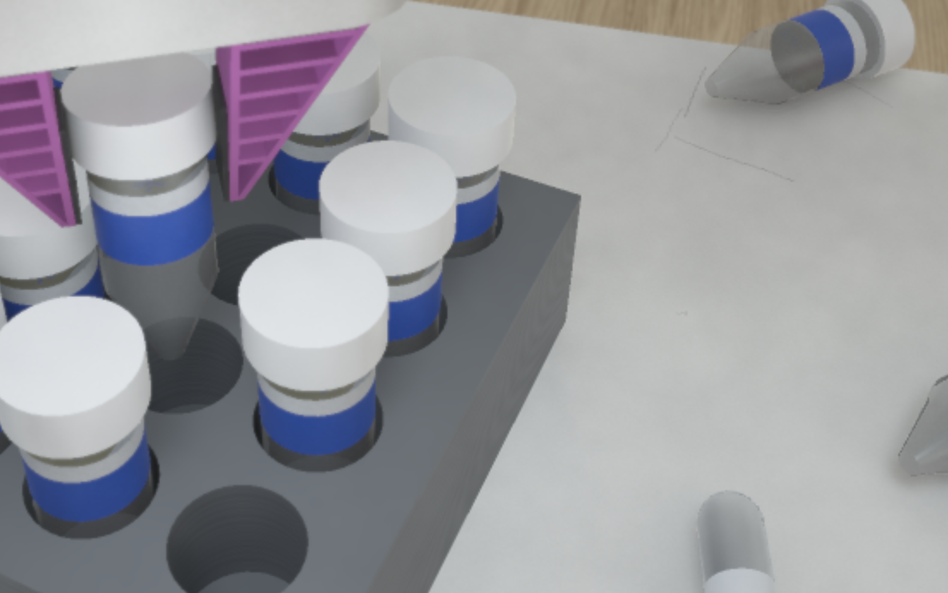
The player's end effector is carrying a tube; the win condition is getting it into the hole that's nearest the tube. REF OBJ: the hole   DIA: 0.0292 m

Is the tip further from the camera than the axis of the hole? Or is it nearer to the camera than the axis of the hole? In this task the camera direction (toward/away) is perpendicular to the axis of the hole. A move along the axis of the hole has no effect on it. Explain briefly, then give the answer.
Tip at (170, 350), hole at (180, 363)
Gap along the axis ≈ 1.9 mm
Pushed straight in, it lands at (171, 356)
Its miss has a component of 8.8 px further from the camera
Scale that way ≈ 3.27 px/mm
Offset = 8.8 / 3.27 = 2.7 mm
=> Further
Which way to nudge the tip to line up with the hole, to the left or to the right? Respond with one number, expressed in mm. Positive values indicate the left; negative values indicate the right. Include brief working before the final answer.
Tip at (170, 350), hole at (180, 363)
Gap along the axis ≈ 1.9 mm
Pushed straight in, it lands at (171, 356)
Its miss has a component of 7.6 px to the left
Scale that way ≈ 4.35 px/mm
Offset = 7.6 / 4.35 = 1.7 mm
=> -1.7
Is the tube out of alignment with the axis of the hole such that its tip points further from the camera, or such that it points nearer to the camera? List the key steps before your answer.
Tip at (170, 350)
50 mm back along its center line: (148, 176)
If it were straight, that would be at (150, 191)
The difference has a component of 16.6 px further from the camera
At about 3.13 px/mm, that's 16.6 / 3.13 = 5.3 mm
Its top leans asin(5.3 / 50) = 6° that way, so its tip points nearer to the camera
=> Nearer
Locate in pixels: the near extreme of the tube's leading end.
(172, 360)
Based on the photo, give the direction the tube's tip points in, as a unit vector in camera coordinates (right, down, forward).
[0.02, 0.84, 0.54]
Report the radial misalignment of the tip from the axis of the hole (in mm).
3.2 mm
